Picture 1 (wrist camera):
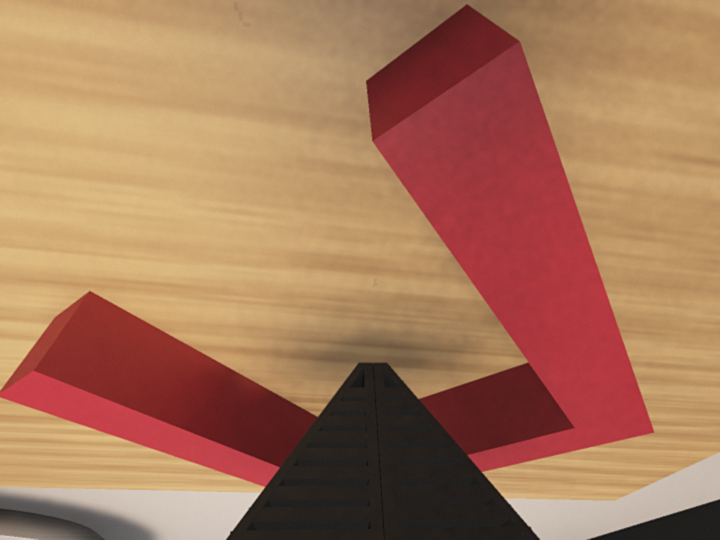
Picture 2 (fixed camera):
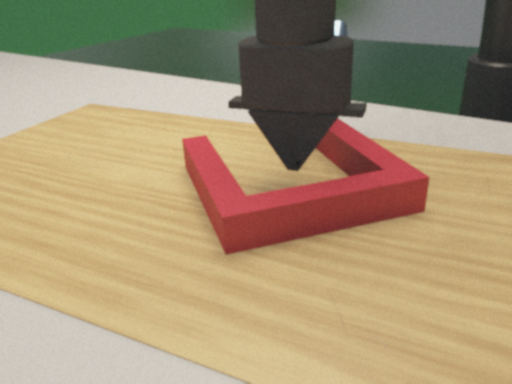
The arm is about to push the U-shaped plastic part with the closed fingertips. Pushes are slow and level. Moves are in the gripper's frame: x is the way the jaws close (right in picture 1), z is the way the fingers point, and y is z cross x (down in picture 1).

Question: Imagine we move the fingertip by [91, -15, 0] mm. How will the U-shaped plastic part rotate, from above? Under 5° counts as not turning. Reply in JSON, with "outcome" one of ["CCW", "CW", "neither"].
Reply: {"outcome": "CW"}

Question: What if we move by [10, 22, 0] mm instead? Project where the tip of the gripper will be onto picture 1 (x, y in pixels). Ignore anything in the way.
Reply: [394, 407]

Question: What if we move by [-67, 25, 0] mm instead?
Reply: [178, 412]

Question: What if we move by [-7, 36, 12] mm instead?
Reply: [346, 394]

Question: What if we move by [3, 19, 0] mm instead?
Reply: [376, 404]

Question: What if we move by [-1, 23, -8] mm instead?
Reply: [363, 432]

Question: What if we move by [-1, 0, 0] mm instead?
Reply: [366, 376]
